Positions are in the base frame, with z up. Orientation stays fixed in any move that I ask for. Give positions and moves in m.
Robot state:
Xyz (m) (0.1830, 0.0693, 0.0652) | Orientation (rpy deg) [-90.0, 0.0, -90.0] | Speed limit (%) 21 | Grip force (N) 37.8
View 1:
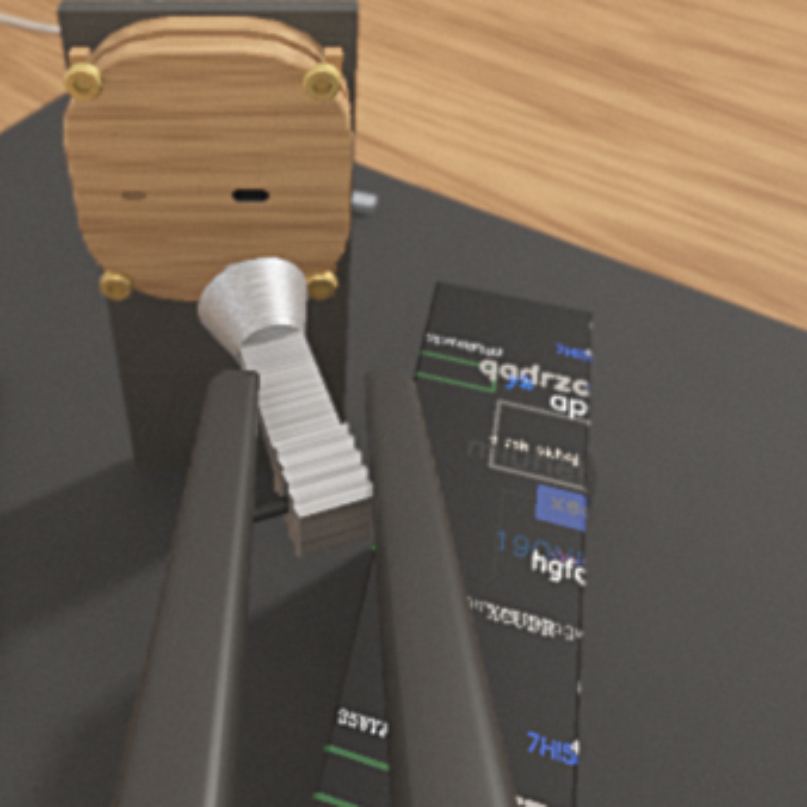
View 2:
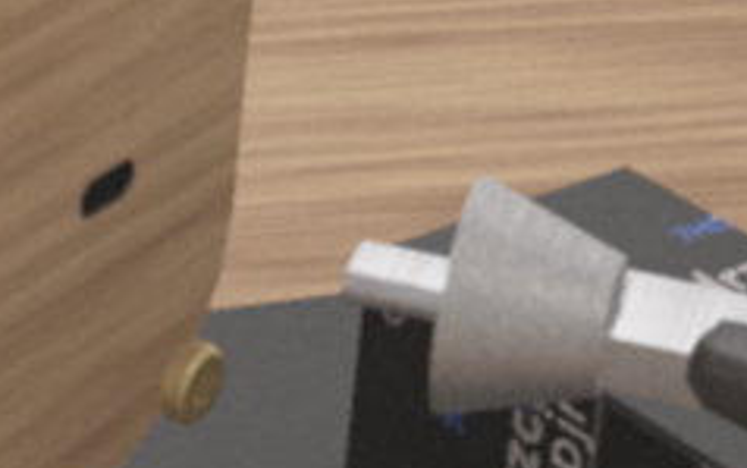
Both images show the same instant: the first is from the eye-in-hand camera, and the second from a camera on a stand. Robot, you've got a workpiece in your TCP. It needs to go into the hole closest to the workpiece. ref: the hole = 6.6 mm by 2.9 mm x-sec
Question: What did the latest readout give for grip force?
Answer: 37.8 N

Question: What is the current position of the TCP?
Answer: (0.1830, 0.0693, 0.0652)

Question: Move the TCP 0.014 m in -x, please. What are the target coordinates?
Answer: (0.1690, 0.0693, 0.0652)
